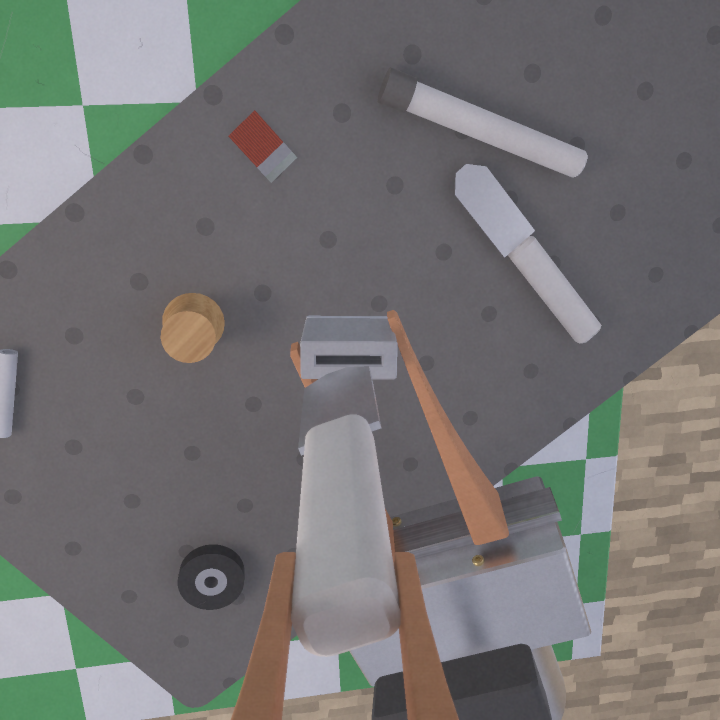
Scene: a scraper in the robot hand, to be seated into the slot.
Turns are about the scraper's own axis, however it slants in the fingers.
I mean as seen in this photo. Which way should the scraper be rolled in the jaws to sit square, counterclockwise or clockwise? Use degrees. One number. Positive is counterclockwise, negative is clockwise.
-19.8

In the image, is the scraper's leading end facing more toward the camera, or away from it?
away

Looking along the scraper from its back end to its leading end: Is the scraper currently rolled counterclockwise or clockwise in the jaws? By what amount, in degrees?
counterclockwise, 19.8°
